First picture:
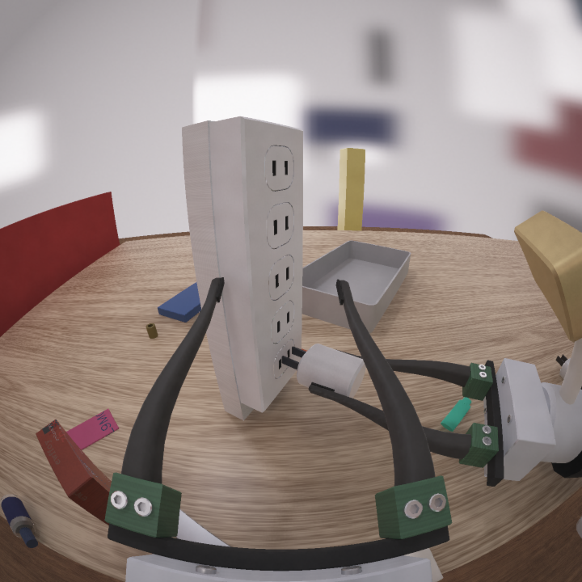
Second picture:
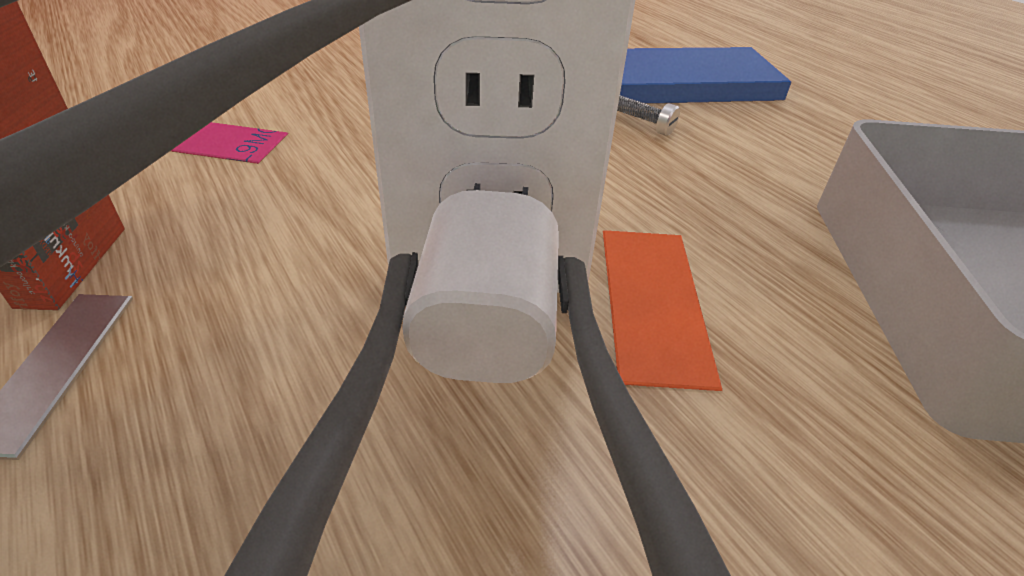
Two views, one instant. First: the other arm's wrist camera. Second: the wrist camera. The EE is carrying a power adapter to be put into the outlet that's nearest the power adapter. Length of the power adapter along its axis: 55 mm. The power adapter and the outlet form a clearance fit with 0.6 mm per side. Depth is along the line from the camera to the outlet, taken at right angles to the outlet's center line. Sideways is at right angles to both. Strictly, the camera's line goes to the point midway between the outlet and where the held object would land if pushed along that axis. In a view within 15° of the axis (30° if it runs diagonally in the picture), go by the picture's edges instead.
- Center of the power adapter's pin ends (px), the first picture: (287, 354)
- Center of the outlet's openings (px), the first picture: (284, 358)
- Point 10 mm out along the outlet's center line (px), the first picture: (296, 363)
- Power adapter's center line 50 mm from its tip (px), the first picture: (351, 379)
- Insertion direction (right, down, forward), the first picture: [-0.88, -0.20, 0.43]
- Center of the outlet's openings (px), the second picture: (496, 203)
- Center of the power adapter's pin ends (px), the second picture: (501, 194)
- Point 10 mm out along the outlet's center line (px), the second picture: (496, 224)
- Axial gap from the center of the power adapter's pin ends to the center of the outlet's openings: 1 mm
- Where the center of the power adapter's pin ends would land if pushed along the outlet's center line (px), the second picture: (501, 191)
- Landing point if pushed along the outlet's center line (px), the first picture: (285, 353)
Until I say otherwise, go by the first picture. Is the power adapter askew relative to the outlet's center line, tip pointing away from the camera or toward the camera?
Away
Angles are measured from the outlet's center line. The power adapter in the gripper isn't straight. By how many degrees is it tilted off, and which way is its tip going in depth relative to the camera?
4°, tip away from the camera
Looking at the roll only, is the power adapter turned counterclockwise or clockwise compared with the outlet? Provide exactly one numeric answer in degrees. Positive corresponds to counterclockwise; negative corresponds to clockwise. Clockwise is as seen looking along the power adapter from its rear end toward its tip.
0
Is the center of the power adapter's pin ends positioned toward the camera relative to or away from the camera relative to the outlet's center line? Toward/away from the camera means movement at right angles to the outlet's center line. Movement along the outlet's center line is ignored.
Toward
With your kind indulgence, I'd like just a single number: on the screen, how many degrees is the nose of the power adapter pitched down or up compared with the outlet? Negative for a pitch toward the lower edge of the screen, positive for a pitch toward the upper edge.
+4°
